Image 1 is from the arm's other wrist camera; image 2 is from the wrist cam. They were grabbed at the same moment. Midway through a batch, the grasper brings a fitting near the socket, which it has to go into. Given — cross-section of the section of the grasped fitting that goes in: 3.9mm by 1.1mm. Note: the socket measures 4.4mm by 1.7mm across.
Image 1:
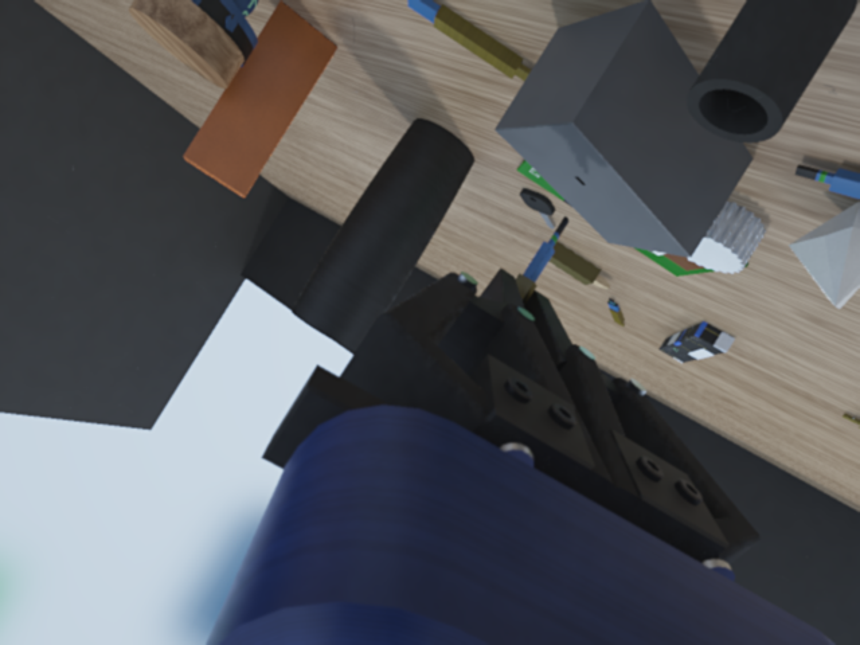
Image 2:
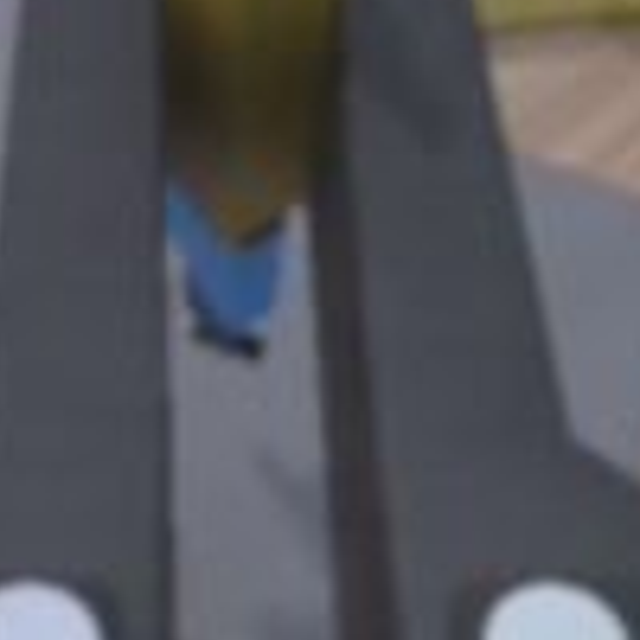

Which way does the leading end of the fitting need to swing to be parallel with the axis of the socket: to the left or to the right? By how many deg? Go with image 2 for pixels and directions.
2 degrees left
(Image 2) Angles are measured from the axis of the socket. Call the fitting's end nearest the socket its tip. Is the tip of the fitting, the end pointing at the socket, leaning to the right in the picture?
Yes
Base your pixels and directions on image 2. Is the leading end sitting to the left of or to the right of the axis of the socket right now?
left
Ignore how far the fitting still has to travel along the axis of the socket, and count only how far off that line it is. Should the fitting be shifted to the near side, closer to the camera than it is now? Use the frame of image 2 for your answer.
No
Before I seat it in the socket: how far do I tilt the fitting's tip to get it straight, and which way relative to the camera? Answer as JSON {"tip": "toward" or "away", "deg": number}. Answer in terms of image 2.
{"tip": "away", "deg": 4}
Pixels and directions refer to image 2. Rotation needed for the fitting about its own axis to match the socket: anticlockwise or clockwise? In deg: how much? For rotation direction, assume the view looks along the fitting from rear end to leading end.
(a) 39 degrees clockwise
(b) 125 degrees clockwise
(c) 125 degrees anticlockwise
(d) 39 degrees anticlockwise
d
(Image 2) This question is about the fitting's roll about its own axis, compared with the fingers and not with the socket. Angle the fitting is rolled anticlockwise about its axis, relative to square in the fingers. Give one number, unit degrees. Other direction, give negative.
31
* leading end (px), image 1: [566, 218]
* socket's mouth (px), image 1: [580, 180]
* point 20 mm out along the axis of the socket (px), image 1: [544, 238]
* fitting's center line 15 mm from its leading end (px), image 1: [538, 262]
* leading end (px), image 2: [208, 323]
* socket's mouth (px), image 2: [228, 339]
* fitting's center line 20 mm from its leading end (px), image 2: [223, 177]
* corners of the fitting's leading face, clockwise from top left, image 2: [181, 299], [199, 289], [236, 348], [218, 358]
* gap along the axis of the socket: 12 mm
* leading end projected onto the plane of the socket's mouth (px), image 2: [196, 382]
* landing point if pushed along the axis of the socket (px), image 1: [589, 183]
